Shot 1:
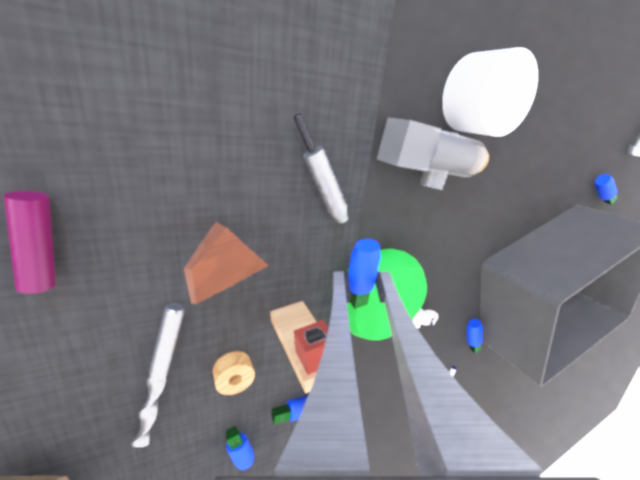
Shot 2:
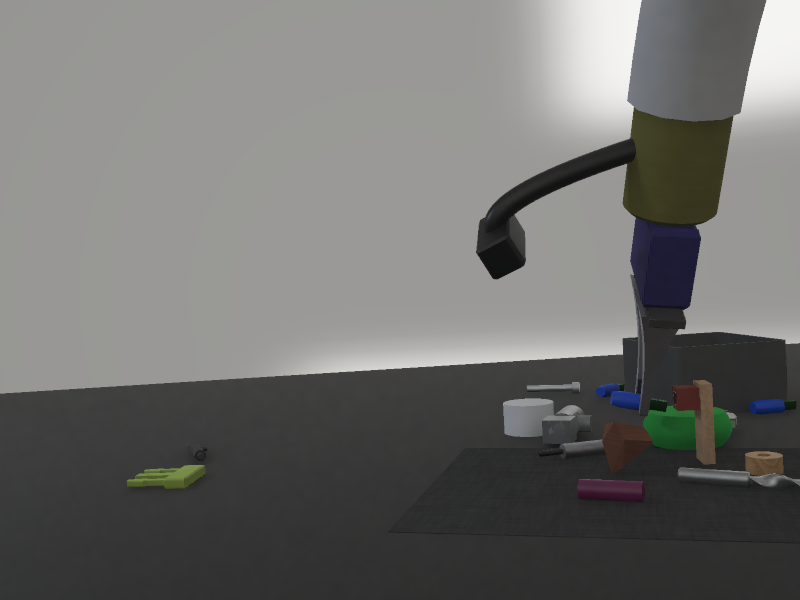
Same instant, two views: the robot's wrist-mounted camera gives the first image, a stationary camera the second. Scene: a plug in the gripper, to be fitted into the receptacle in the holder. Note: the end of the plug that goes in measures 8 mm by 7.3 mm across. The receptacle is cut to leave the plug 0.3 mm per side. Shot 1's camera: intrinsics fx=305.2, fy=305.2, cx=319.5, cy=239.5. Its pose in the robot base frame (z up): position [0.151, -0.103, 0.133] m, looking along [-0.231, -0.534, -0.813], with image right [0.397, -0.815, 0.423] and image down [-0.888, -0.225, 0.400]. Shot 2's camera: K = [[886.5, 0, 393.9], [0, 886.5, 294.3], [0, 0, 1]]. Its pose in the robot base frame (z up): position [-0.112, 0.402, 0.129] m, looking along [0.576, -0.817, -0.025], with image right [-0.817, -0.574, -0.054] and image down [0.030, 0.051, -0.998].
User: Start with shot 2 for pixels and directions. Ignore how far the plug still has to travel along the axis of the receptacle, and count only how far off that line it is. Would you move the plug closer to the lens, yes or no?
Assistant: Yes
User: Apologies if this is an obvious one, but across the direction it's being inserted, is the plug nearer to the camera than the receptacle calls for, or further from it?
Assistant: further
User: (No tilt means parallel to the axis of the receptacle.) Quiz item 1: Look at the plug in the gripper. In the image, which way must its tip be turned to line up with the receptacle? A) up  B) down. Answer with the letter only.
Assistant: A
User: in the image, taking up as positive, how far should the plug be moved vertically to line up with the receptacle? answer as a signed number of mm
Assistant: +5.4 mm
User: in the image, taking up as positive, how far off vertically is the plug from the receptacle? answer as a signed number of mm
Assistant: -5.4 mm
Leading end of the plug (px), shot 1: [357, 302]
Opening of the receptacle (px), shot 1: [314, 335]
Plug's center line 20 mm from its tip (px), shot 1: [362, 274]
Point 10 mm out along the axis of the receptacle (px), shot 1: [313, 318]
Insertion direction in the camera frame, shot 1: [0.04, 0.89, 0.46]
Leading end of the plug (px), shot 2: [665, 406]
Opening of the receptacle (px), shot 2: [674, 398]
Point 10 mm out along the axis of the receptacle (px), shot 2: [659, 398]
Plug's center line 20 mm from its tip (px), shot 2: [636, 401]
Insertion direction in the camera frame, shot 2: [0.99, -0.05, -0.11]
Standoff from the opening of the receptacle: 0.8 mm
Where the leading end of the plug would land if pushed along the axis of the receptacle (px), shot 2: [667, 406]
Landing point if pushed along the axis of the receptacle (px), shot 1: [357, 303]
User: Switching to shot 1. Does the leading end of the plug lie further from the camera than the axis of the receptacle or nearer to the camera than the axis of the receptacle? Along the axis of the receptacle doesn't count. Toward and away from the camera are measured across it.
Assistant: Further
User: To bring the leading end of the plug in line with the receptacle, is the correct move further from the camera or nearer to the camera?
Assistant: Nearer
